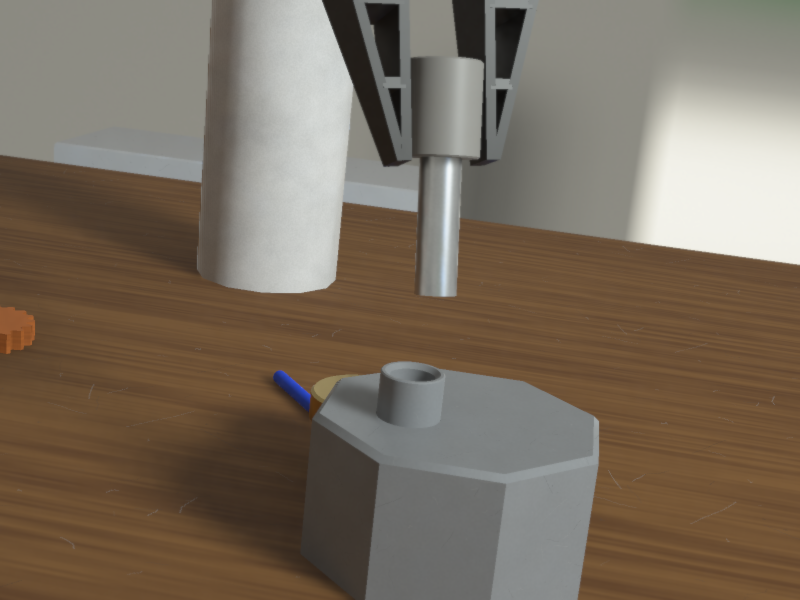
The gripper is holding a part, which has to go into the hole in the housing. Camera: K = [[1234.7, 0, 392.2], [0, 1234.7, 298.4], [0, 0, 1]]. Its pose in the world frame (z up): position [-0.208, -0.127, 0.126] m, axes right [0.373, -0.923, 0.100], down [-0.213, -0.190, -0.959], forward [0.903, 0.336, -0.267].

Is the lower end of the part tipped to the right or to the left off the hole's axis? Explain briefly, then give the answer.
Lower end at [435, 294]
50 mm back along its center line: [442, 120]
If it were straight, that would be at [454, 122]
The difference has a component of 12.7 px to the left
At about 3.55 px/mm, that's 12.7 / 3.55 = 3.6 mm
Its top leans asin(3.6 / 50) = 4° that way, so its lower end points to the right
Final answer: right
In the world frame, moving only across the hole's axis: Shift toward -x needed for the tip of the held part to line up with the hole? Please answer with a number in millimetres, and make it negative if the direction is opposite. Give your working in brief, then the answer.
Move to the right ≈ -3.9 mm, along [0.32, -0.95, 0.00]
Move further from the camera ≈ -0.4 mm, along [0.95, 0.32, 0.00]
x: -3.9 × 0.32 + -0.4 × 0.95 = -1.6 mm
Final answer: 1.6
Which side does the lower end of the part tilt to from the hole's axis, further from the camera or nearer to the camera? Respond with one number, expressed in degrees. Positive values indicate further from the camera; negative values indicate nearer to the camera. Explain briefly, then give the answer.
If it were straight, the part would be seen about 75° from end-on
It's seen about 86° from end-on
Its top leans 86 - 75 = 11° further from the camera, so its lower end points nearer to the camera
Final answer: -11
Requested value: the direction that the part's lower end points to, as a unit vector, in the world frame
[-0.16, -0.13, -0.98]
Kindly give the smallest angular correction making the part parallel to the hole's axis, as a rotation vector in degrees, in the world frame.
[7, -9, 0]
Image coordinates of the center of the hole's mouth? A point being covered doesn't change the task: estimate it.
[413, 371]
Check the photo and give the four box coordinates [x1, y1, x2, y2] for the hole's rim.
[390, 364, 435, 379]
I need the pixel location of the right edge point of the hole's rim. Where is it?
[436, 374]
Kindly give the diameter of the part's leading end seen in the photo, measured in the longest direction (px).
42 px
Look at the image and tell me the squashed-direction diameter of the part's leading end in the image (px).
3 px
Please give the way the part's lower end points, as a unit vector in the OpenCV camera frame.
[-0.04, 1.00, 0.07]
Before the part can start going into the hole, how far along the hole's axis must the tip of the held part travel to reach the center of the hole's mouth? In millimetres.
23.9 mm
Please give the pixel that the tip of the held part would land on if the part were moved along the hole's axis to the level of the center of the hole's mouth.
[426, 372]
